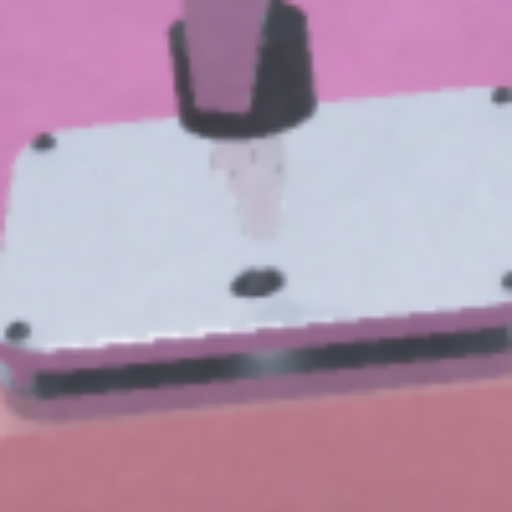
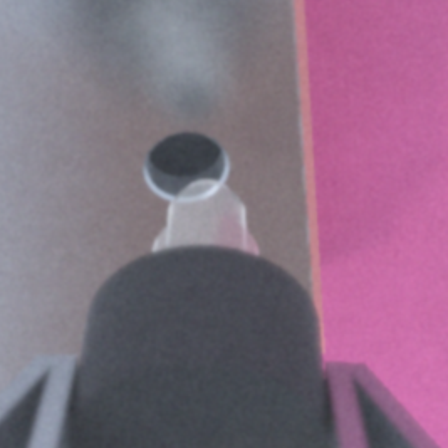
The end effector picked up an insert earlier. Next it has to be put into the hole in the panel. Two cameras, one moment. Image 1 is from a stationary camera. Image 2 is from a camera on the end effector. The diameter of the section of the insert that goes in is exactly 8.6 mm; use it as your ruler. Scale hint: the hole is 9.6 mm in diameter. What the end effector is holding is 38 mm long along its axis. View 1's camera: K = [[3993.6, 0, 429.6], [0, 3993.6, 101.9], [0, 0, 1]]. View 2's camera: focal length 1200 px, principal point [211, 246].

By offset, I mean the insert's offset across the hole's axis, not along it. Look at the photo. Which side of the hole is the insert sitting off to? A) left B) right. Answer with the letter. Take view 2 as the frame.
B
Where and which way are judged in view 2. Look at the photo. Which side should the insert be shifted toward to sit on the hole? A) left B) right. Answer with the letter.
A
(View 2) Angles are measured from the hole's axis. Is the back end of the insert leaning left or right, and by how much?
Left, 6°
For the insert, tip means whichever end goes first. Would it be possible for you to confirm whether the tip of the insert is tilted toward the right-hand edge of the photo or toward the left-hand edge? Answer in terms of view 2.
It is tilted toward the right-hand edge.
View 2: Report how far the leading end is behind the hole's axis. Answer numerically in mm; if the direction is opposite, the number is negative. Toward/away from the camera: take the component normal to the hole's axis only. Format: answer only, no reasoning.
-2.5
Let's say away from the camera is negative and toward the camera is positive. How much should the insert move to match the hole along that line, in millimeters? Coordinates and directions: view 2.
-2.5 mm
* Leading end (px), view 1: [264, 234]
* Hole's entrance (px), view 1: [257, 281]
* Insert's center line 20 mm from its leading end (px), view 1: [250, 126]
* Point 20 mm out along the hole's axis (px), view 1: [242, 181]
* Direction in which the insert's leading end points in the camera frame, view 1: [0.10, 0.91, 0.39]
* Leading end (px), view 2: [207, 200]
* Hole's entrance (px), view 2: [186, 167]
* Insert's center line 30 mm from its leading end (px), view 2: [200, 390]
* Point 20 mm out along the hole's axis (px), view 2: [198, 272]
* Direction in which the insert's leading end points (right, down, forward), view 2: [0.02, -0.63, 0.78]
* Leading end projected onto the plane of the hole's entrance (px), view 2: [200, 148]
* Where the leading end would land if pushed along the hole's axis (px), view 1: [271, 286]
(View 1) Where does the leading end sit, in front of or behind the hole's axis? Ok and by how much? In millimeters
In front, 2.2 mm
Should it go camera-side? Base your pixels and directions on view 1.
No.
